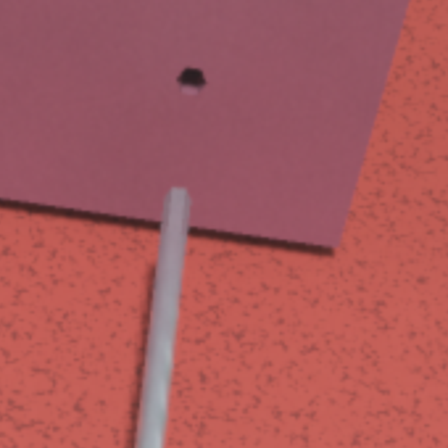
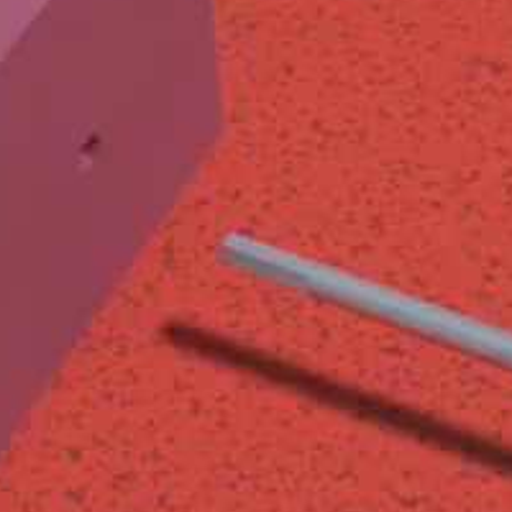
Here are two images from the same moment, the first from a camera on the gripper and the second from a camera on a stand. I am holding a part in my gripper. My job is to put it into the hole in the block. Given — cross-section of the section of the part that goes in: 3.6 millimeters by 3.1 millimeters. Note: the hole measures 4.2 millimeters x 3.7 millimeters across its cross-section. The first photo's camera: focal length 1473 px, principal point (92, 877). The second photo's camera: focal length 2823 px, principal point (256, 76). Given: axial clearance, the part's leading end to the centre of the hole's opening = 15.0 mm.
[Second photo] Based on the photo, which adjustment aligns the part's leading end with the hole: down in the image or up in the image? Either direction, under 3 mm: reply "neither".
up
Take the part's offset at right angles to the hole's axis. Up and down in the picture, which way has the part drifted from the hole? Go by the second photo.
Down
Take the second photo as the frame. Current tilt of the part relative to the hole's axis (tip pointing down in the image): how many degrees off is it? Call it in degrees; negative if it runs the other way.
-1.2
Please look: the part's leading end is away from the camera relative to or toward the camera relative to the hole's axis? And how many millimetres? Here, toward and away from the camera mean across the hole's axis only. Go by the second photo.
away, 6.0 mm
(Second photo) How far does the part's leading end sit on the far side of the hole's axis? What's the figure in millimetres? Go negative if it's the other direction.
6.0
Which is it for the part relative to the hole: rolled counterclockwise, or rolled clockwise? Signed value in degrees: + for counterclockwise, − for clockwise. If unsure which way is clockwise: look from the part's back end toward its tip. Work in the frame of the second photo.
2.4
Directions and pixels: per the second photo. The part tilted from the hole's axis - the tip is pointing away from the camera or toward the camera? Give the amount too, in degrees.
away, 0.8 degrees
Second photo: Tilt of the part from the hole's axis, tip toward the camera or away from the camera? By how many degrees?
away, 0.8 degrees
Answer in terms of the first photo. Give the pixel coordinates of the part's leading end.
(177, 197)
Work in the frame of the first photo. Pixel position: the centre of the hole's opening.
(191, 81)
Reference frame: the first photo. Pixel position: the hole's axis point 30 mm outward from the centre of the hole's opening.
(182, 215)
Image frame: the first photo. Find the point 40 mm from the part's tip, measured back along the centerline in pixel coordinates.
(155, 396)
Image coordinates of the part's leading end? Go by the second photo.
(226, 247)
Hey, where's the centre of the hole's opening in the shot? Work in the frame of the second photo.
(89, 153)
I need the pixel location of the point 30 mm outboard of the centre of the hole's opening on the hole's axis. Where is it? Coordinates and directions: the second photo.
(357, 243)
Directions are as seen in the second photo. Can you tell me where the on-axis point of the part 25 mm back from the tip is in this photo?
(450, 330)
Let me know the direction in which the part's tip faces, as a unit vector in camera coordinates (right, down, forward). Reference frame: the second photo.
[-0.88, -0.30, 0.38]
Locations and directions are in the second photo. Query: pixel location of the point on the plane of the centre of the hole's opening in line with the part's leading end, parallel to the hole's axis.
(97, 203)
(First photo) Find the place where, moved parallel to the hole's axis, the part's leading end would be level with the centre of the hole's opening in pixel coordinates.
(182, 133)
